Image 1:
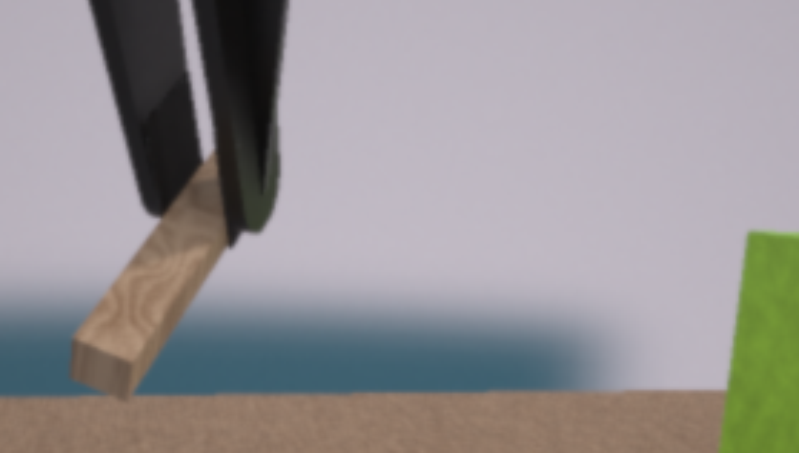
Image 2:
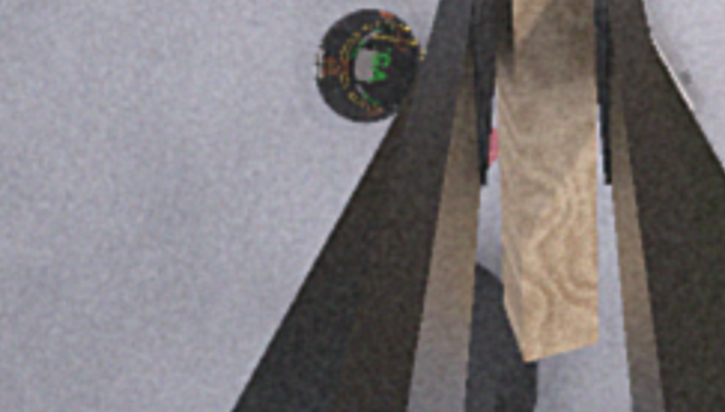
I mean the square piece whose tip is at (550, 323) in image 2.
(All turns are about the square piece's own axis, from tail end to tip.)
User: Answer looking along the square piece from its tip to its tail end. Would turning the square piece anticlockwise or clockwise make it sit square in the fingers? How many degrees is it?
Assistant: 17.2 deg anticlockwise

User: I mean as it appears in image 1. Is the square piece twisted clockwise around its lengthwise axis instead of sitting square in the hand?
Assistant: Yes

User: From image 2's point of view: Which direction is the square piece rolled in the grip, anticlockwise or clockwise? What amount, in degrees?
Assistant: 17.2 deg anticlockwise

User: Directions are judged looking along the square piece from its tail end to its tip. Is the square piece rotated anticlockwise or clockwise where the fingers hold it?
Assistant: Anticlockwise
